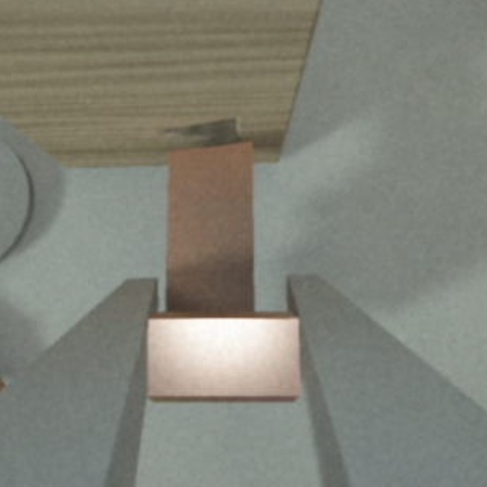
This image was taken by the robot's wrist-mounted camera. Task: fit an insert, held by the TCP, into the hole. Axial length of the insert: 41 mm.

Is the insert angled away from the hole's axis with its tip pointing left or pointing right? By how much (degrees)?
right, 1°
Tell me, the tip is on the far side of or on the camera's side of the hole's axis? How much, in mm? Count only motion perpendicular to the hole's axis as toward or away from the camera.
far side, 5 mm
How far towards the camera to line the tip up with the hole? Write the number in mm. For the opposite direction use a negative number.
5
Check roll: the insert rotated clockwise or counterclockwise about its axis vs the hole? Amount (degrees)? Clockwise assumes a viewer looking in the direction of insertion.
clockwise, 1°
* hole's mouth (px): (206, 132)
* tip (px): (223, 150)
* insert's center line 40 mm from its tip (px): (223, 389)
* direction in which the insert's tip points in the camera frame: [0.00, -0.96, 0.28]
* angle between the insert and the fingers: 63°
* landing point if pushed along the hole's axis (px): (223, 138)
